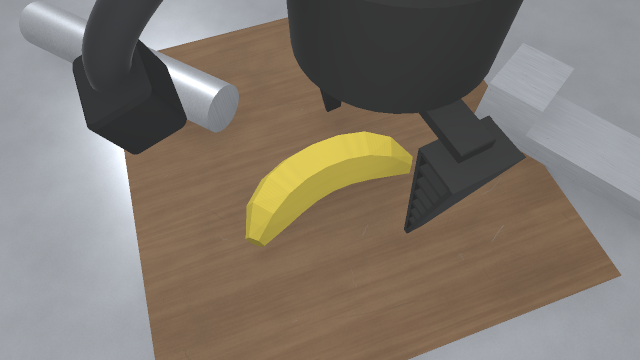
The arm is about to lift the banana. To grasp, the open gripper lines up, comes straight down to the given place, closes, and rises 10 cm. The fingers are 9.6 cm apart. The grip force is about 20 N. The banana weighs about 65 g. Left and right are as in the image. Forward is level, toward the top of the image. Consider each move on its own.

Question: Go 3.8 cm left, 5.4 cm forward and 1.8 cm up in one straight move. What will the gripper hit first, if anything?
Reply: The banana

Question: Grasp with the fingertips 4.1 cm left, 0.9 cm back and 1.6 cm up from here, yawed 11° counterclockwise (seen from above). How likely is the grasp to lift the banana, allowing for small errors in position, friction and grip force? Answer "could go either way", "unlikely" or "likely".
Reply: could go either way

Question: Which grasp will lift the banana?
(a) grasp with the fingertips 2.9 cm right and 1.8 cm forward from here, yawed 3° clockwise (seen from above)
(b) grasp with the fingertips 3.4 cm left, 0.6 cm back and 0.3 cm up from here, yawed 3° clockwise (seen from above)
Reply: (b)

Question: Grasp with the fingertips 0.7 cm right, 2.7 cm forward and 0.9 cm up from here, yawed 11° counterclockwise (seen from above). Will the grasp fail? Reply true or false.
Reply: true

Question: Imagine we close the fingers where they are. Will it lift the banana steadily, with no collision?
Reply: Yes.

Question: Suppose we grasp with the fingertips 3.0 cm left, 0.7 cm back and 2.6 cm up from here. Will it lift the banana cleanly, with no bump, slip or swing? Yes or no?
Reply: No
